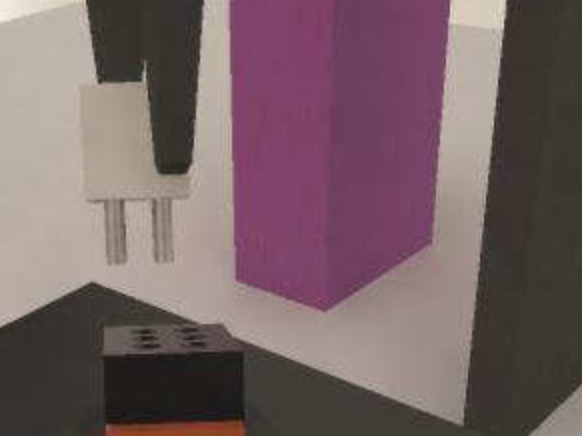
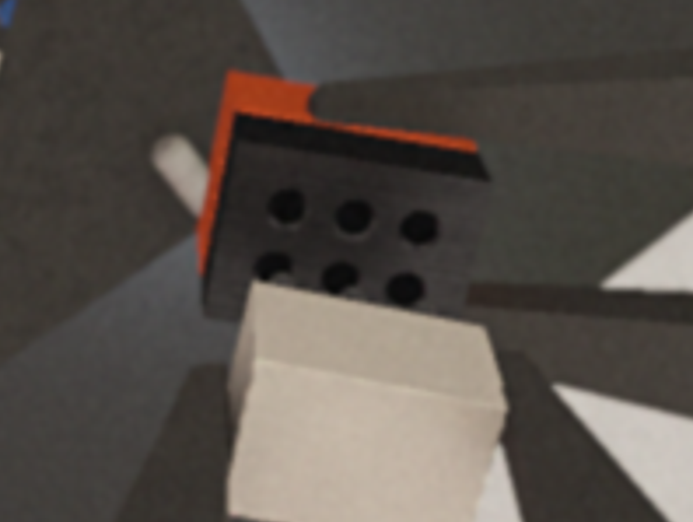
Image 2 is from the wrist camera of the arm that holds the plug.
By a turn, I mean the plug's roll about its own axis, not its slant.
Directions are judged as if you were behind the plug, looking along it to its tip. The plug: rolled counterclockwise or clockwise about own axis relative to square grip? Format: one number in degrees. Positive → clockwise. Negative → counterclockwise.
15
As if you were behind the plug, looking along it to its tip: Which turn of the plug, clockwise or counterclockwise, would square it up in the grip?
counterclockwise
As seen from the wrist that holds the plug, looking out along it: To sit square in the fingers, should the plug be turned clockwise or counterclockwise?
counterclockwise
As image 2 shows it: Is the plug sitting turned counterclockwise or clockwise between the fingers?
clockwise
